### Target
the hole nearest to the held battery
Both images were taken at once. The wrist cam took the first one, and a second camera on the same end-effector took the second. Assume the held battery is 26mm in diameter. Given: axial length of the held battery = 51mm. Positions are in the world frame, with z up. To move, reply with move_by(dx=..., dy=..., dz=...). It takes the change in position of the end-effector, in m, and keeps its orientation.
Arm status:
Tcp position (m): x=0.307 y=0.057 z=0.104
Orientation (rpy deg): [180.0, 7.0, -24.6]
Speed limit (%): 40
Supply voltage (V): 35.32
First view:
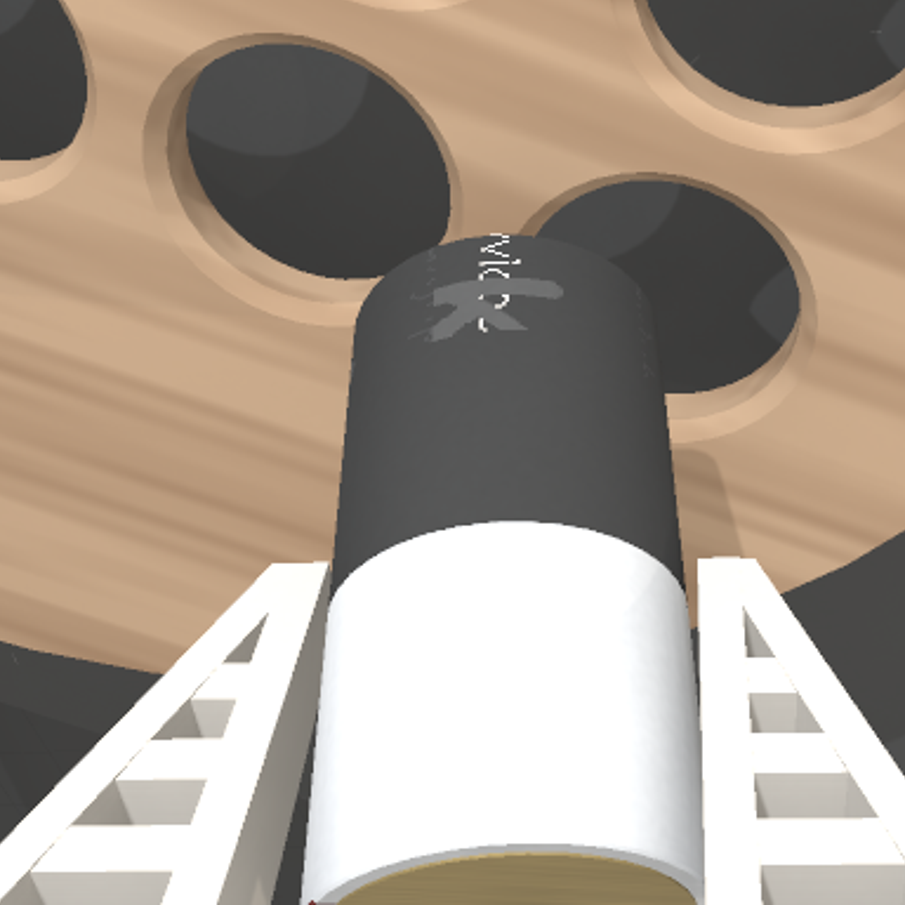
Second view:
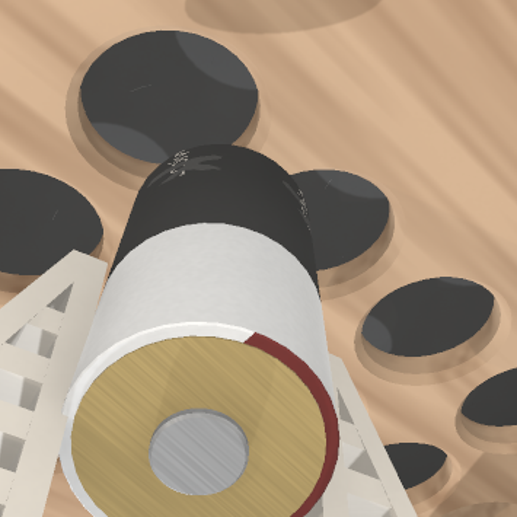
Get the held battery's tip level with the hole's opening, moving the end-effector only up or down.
move_by(dx=0.000, dy=0.000, dz=-0.014)
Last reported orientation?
[180.0, 7.0, -24.6]
